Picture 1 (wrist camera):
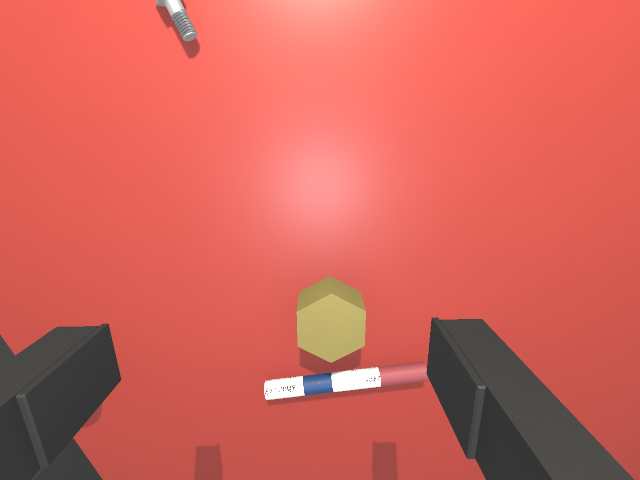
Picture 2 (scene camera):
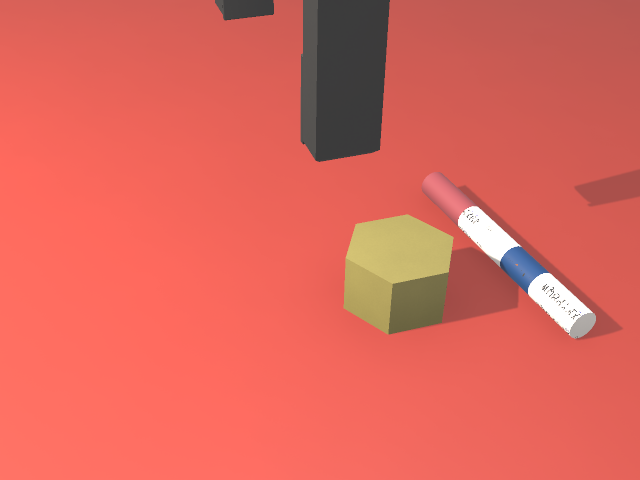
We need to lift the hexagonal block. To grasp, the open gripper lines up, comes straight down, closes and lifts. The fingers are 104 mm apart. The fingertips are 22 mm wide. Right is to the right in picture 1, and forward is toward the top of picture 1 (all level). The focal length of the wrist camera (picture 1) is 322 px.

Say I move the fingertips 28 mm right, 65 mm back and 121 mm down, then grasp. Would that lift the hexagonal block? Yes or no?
Yes
